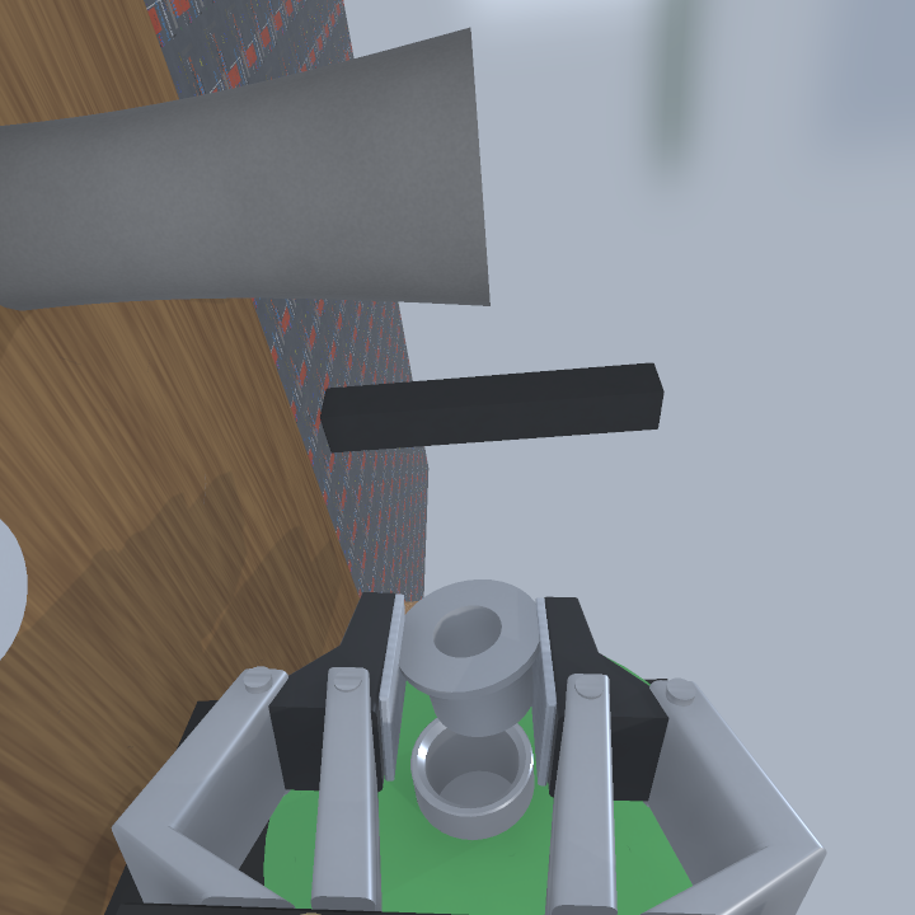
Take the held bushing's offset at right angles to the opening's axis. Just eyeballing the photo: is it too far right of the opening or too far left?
It's too far right.
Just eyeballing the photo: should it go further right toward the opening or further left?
It should go further left.
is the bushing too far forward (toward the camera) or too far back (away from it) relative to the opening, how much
too far forward, 5.4 mm
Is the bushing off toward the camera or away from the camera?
toward the camera
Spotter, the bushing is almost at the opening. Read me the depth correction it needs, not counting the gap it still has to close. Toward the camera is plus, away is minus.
-5.4 mm
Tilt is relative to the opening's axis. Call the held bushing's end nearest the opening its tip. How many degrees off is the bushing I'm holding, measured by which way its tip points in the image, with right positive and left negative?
6°
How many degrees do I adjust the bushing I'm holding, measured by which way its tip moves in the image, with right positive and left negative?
-6°
